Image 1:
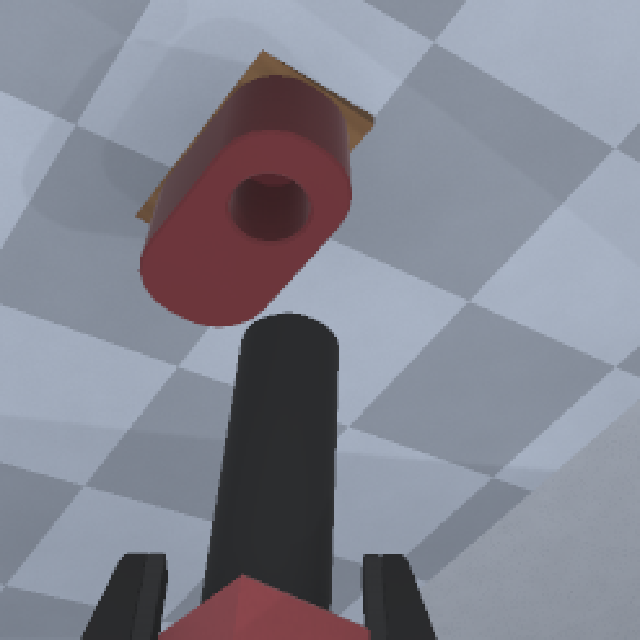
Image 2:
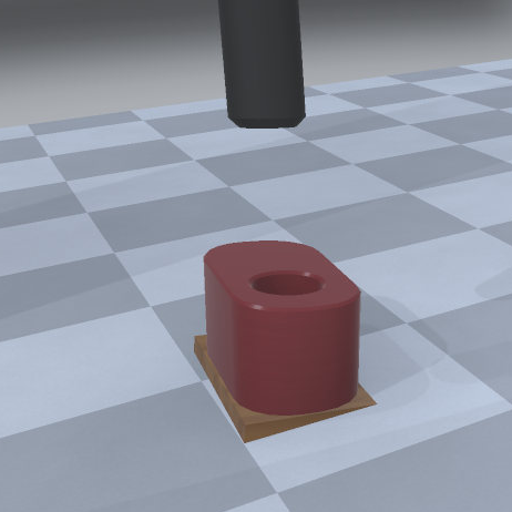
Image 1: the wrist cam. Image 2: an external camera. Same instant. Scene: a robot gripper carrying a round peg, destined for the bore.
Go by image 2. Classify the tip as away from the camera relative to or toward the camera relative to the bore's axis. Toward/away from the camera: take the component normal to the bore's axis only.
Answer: Toward
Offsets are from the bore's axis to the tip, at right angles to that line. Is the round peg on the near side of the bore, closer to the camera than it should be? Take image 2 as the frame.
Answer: Yes
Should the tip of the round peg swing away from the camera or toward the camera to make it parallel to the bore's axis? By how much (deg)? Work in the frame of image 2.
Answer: Away, 6°
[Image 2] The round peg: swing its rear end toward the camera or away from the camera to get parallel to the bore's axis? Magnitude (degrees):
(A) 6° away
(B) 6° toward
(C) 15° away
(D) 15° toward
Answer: B
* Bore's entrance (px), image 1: [269, 209]
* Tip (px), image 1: [291, 337]
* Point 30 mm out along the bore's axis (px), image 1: [260, 311]
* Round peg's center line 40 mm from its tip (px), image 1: [266, 596]
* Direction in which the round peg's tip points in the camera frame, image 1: [0.06, -0.56, 0.83]
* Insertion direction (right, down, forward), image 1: [0.01, -0.46, 0.89]
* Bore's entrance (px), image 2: [287, 282]
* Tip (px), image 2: [268, 126]
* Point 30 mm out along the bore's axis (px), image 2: [287, 149]
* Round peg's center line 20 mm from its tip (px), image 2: [260, 24]
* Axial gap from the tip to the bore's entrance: 35.2 mm
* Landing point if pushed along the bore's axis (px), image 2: [269, 287]
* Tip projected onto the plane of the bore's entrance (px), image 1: [295, 213]
